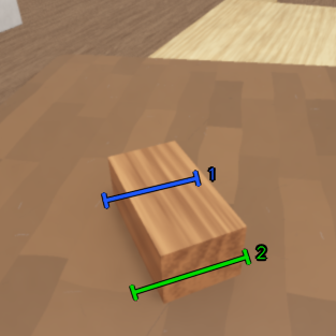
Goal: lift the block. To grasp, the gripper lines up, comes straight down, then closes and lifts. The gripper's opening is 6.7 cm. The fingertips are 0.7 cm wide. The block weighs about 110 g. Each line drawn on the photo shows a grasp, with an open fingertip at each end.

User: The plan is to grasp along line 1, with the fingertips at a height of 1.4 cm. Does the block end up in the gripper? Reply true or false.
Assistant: true
